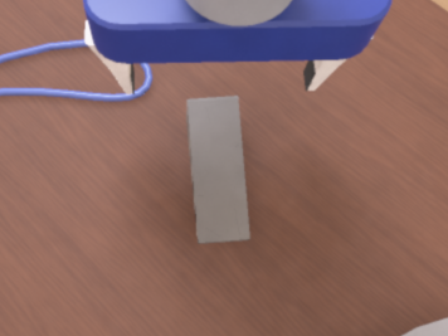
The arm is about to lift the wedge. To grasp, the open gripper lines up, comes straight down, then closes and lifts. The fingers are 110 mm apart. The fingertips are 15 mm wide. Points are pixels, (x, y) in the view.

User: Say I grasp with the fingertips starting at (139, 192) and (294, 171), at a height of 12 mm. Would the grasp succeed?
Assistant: Yes.
